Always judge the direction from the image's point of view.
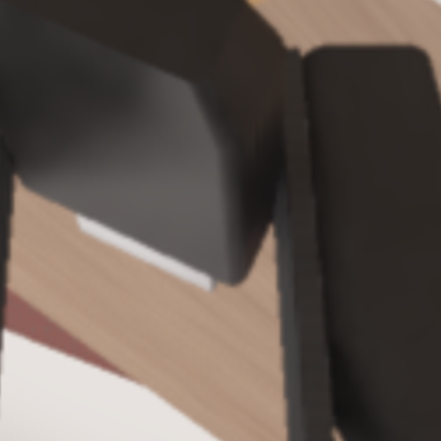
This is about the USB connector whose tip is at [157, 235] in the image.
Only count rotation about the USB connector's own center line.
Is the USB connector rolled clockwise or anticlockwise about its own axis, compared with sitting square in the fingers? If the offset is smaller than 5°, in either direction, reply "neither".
Clockwise
